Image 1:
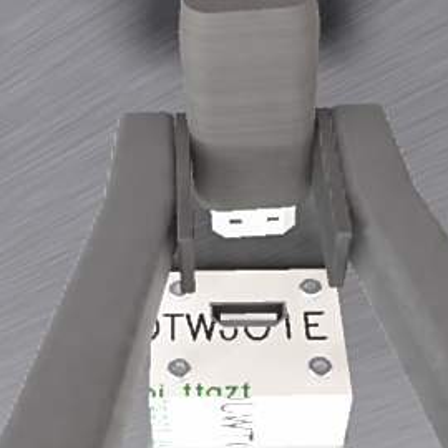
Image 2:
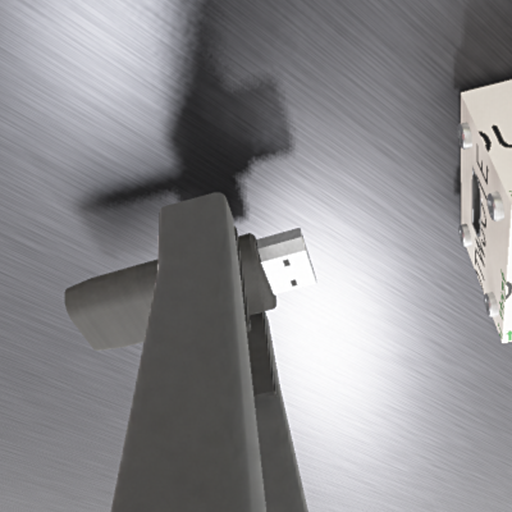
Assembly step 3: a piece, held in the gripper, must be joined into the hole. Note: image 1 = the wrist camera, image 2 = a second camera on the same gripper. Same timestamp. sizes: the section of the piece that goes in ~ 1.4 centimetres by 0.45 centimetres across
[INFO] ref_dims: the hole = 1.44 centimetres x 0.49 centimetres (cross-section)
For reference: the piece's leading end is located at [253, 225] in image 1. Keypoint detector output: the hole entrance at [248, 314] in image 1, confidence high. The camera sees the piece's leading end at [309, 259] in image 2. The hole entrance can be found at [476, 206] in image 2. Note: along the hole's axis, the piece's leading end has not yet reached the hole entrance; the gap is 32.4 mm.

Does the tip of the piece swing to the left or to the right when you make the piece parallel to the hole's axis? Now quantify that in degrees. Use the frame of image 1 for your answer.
2.4° left
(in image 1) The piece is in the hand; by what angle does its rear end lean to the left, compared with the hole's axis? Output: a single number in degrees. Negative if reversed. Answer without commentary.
+2.4
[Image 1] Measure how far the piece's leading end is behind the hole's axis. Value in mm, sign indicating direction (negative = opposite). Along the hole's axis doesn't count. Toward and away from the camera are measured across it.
-4.3
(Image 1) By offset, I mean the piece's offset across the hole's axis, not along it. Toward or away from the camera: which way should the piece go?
Away from the camera
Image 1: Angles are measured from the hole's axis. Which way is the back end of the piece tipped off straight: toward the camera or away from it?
The back end is tipped toward the camera.
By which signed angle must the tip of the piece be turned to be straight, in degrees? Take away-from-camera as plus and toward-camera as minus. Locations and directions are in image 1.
-2.2°
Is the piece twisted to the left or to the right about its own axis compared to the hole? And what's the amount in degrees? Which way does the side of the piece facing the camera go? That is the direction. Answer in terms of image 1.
1.6° right
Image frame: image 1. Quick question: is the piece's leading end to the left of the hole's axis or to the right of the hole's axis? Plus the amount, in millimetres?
0.3 mm right
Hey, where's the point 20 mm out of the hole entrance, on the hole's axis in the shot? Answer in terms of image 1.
[251, 251]
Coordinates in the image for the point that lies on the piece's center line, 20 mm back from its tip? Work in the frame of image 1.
[251, 145]
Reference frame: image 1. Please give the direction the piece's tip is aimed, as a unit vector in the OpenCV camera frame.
[0.07, 0.67, 0.74]
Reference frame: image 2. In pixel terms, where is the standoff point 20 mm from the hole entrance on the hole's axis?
[369, 229]
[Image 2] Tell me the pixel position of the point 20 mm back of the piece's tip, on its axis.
[213, 285]
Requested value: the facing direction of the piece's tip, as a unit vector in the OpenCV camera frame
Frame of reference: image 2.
[0.94, -0.25, -0.25]
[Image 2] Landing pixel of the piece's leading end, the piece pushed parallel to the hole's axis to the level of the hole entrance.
[483, 222]
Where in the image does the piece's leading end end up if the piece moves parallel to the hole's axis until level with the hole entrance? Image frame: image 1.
[248, 332]
